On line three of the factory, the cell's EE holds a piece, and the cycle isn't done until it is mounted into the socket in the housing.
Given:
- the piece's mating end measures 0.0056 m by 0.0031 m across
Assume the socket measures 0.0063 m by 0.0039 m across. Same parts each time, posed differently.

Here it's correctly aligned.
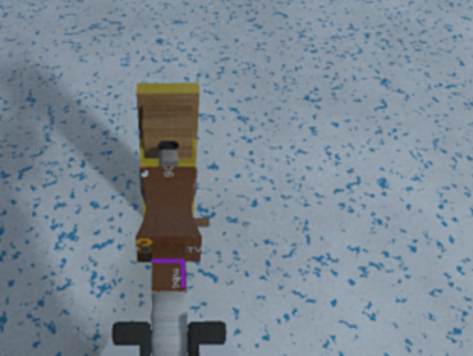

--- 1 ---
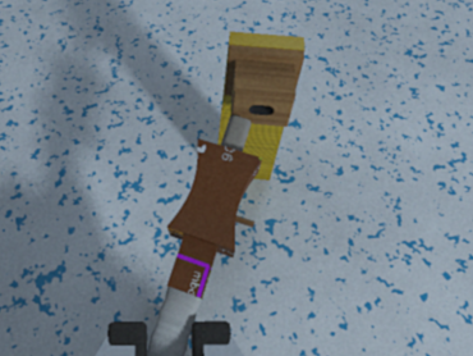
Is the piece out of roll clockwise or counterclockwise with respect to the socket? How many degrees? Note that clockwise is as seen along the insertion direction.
0.0 degrees

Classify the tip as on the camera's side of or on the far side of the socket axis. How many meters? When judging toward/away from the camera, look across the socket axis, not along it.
Far side, 0.0015 m

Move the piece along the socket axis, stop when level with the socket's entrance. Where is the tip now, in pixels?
(240, 113)

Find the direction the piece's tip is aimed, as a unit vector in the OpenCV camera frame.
[0.34, -0.86, 0.38]

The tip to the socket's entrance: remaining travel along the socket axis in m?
0.0021 m

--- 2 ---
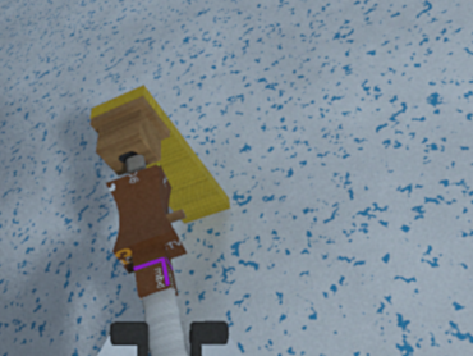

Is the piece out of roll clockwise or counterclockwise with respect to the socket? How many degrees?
Clockwise, 11.1 degrees

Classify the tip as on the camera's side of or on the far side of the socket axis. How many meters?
Camera's side, 0.0003 m

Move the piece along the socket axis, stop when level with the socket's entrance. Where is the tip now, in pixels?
(135, 157)

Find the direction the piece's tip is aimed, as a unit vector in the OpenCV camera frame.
[-0.17, -0.62, 0.76]

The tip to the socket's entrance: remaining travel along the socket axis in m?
0.0010 m

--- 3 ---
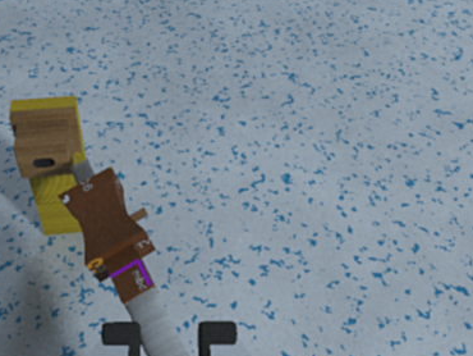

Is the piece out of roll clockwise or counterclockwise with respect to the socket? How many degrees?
Counterclockwise, 15.1 degrees

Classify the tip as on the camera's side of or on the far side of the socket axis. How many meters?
Camera's side, 0.0022 m

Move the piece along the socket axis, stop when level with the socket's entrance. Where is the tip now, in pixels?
(80, 159)

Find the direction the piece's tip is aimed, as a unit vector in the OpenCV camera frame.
[-0.43, -0.60, 0.68]

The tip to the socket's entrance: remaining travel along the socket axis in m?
0.0027 m

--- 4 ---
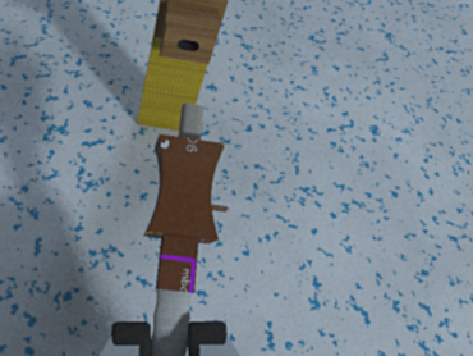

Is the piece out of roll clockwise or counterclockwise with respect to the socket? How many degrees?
0.0 degrees

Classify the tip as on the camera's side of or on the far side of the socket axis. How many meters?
Camera's side, 0.0002 m

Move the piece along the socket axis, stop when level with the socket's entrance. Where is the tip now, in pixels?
(195, 45)

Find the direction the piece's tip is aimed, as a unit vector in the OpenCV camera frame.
[0.11, -0.93, 0.35]

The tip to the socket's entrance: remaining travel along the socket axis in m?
0.0232 m

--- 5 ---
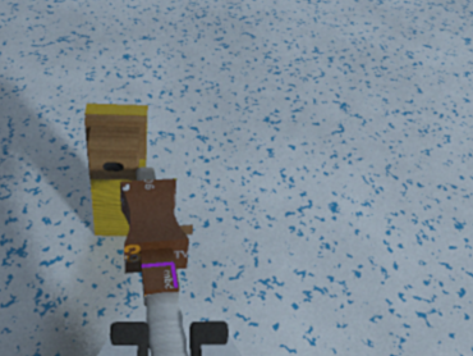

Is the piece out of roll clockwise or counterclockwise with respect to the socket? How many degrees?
Counterclockwise, 0.6 degrees

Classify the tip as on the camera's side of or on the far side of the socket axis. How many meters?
Far side, 0.0003 m

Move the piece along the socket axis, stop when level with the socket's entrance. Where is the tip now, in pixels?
(145, 169)

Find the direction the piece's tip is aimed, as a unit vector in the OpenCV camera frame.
[-0.13, -0.55, 0.83]

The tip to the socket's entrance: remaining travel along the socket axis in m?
0.0005 m

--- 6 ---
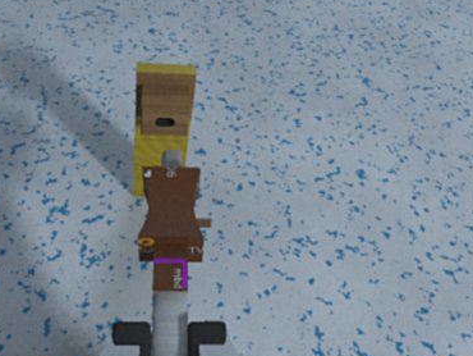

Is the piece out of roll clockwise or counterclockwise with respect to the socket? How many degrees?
Counterclockwise, 3.8 degrees

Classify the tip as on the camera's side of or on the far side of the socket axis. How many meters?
Far side, 0.0003 m

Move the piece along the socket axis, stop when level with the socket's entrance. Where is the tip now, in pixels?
(171, 123)

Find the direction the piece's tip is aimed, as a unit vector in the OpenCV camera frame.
[0.01, -0.66, 0.75]

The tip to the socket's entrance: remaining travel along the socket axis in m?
0.0129 m

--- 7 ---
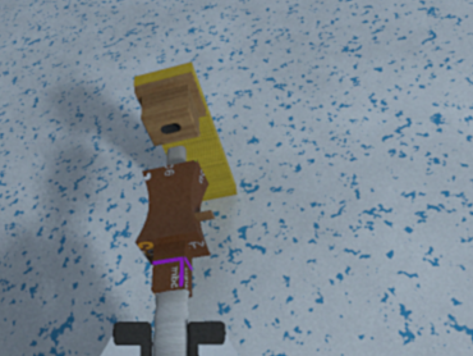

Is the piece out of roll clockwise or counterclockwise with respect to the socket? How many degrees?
Counterclockwise, 2.1 degrees

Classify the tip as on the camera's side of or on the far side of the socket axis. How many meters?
Far side, 0.0004 m

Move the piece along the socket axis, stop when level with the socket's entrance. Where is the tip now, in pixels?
(176, 129)

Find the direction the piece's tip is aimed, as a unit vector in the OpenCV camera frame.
[0.03, -0.68, 0.73]

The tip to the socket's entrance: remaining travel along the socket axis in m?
0.0085 m
